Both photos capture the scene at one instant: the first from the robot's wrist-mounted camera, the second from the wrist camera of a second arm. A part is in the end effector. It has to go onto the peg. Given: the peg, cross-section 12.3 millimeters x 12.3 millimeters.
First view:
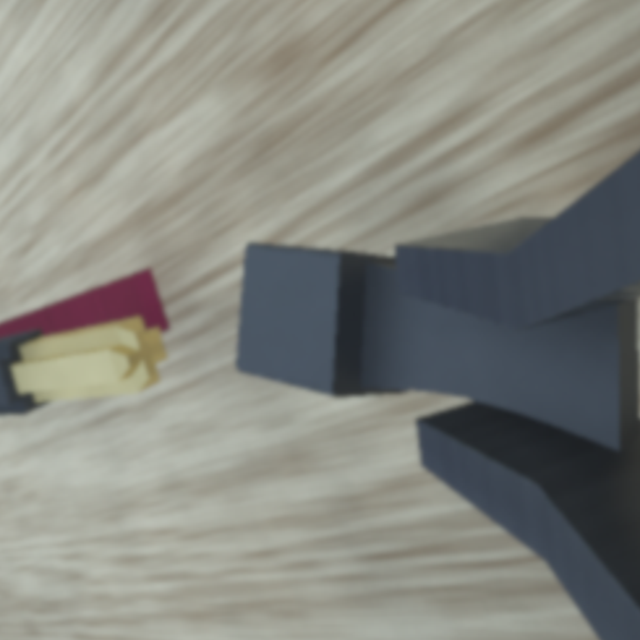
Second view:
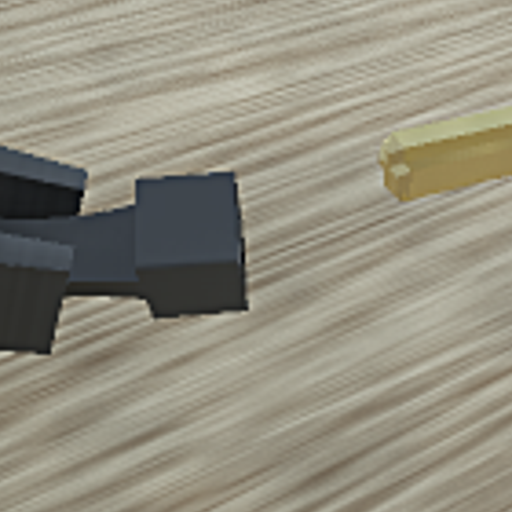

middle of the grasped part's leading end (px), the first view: (279, 307)
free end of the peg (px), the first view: (145, 353)
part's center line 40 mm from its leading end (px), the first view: (538, 351)
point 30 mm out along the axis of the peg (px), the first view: (256, 336)
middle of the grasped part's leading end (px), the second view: (241, 242)
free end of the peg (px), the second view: (387, 170)
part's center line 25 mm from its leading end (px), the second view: (105, 253)
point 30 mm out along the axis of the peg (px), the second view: (235, 205)
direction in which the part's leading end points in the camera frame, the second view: [1.00, -0.08, 0.05]
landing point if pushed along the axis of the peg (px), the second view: (391, 205)
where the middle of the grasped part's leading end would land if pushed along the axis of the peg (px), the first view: (168, 328)
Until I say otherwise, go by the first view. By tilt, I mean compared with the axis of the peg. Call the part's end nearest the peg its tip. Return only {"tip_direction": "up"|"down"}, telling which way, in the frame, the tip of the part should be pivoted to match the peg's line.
{"tip_direction": "down"}
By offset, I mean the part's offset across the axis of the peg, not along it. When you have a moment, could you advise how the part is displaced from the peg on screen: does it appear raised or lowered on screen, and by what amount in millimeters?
Raised, 3.7 mm
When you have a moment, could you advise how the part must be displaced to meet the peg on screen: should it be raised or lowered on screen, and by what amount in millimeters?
Lowered, 3.7 mm
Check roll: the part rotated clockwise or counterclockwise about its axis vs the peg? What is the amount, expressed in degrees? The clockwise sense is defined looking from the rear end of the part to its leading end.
clockwise, 19°
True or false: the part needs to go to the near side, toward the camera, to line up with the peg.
True
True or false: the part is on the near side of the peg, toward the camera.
False
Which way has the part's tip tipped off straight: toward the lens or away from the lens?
Toward the lens, by 4°.
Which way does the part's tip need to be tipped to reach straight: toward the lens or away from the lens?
Away from the lens, by 4°.
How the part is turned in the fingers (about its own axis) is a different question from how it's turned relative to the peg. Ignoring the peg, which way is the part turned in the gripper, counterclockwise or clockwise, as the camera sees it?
It's turned clockwise in the gripper.
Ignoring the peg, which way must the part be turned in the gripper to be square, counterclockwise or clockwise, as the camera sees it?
It must be turned counterclockwise in the gripper.
